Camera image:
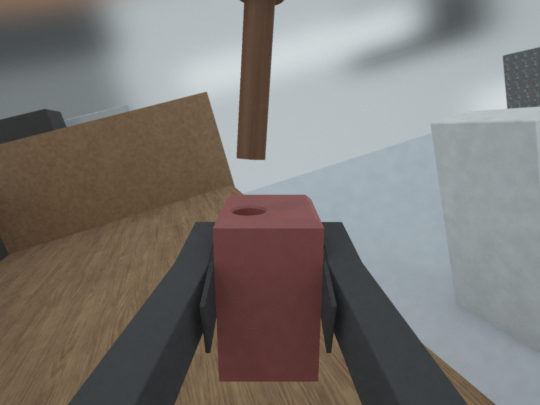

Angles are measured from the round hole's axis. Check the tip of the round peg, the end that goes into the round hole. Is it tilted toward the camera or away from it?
Toward the camera
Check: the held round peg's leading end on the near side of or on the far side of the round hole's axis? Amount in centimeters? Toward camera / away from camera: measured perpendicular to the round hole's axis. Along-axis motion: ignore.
0.4 cm to the near side
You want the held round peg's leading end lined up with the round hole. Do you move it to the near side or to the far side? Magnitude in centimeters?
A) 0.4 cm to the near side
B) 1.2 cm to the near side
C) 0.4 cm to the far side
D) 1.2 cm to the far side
C
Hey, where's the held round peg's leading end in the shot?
(250, 158)
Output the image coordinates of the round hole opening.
(248, 210)
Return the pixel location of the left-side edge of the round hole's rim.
(232, 210)
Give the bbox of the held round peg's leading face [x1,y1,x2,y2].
[236, 157, 265, 160]
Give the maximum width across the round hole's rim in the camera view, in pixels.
33
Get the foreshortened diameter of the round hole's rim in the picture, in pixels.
9
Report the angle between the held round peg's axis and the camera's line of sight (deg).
87
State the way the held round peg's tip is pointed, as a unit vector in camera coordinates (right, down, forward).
[-0.06, 0.98, 0.17]
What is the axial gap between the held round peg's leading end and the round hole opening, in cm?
1.6
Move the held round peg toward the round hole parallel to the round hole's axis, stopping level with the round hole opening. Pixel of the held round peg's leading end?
(251, 214)
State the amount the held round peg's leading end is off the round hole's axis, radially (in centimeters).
0.5
